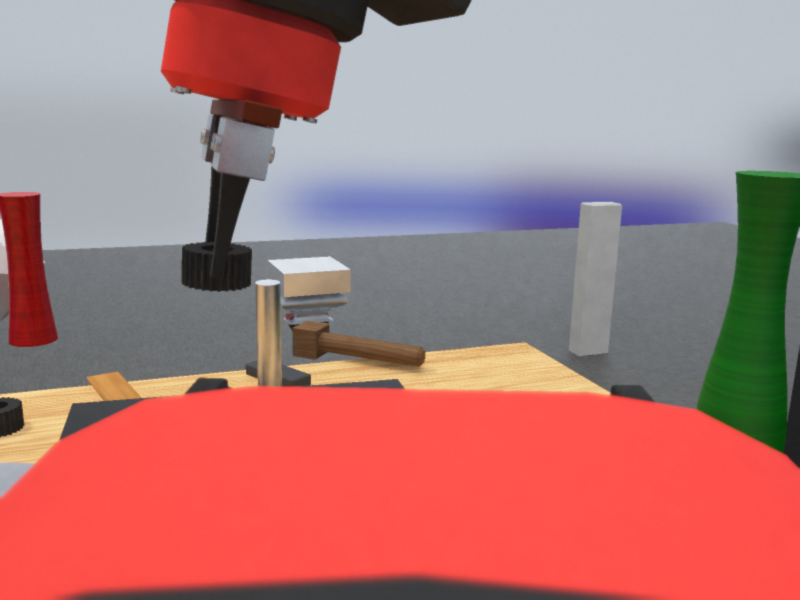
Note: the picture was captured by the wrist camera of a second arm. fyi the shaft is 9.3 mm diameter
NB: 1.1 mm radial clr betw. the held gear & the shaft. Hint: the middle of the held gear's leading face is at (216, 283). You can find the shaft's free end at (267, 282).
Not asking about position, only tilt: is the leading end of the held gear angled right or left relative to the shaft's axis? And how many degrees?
left, 3 deg

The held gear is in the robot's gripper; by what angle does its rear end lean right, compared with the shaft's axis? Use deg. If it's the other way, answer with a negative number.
3

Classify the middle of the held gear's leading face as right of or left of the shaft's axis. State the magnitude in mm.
left, 18.5 mm

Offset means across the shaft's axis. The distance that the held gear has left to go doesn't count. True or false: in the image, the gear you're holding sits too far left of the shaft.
True

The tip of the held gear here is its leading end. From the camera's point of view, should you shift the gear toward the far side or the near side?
The far side

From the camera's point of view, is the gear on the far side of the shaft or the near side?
The near side

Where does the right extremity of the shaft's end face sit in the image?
(280, 282)

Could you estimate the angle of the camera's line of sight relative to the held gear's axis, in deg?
76 deg

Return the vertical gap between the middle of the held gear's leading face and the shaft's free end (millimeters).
2.1 mm

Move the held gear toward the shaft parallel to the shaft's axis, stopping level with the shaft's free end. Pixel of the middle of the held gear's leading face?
(216, 289)
